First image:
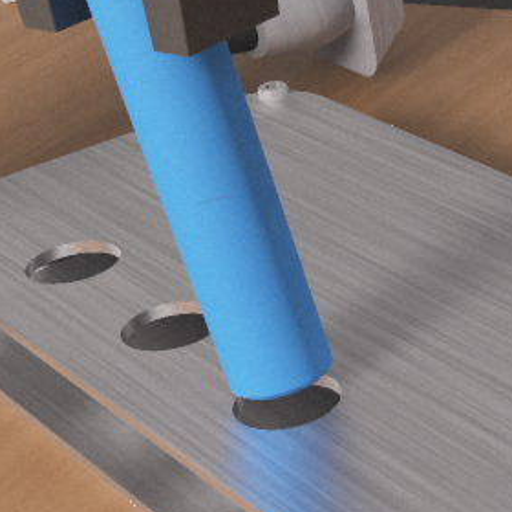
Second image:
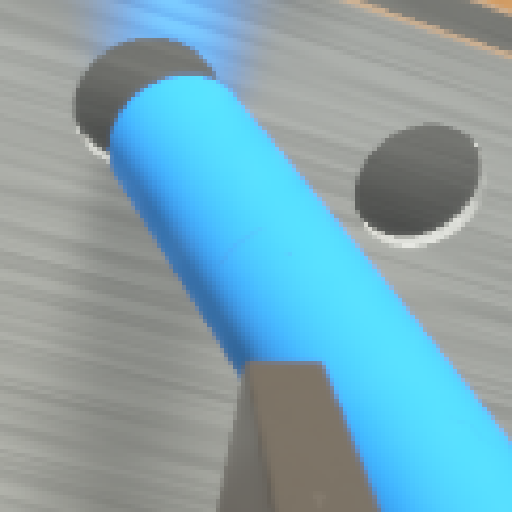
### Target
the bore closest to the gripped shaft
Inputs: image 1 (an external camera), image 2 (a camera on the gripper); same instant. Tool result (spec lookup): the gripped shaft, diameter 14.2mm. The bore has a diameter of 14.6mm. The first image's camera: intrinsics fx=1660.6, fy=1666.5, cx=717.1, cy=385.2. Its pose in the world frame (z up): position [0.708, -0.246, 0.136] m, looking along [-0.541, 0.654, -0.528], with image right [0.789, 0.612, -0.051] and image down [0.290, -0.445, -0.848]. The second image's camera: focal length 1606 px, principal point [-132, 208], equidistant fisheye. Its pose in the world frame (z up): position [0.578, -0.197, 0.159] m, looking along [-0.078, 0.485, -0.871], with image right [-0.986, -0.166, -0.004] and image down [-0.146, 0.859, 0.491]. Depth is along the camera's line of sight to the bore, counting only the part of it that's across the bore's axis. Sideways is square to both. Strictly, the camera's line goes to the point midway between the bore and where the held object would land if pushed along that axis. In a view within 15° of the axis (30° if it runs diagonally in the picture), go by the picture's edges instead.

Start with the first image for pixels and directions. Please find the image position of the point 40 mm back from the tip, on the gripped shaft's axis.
[185, 98]
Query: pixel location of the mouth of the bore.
[287, 400]
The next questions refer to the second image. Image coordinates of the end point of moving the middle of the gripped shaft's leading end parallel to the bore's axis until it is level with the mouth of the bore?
[172, 130]
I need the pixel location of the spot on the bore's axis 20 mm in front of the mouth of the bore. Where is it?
[181, 204]
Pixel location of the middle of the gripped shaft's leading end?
[174, 136]
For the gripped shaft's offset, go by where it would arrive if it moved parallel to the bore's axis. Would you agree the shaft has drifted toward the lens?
No
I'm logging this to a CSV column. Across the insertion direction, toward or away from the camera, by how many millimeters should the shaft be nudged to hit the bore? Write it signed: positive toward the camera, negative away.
3.7
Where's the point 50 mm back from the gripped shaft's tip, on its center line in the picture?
[392, 445]
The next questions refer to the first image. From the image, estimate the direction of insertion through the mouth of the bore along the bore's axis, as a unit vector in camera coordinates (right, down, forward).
[0.05, 0.85, 0.53]
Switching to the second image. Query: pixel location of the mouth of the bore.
[147, 104]
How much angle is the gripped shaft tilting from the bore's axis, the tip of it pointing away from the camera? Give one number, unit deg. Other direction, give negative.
-4
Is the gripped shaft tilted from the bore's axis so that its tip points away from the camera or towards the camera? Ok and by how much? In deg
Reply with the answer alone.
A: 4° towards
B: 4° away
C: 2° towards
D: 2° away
A
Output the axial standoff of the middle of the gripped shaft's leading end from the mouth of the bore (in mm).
1.2 mm
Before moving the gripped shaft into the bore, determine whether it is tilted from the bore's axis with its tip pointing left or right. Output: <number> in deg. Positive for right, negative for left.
-9
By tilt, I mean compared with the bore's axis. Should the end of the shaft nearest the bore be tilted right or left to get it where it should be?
right
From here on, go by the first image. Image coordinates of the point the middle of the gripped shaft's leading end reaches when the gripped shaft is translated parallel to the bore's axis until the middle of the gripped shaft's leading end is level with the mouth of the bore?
[285, 385]
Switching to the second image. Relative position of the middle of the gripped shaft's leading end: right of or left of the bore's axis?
Right
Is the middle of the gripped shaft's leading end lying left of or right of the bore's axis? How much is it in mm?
Right, 1.5 mm
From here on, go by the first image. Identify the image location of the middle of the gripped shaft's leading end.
[284, 377]
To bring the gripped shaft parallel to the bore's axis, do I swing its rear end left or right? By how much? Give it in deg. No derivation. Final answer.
Right, 6°
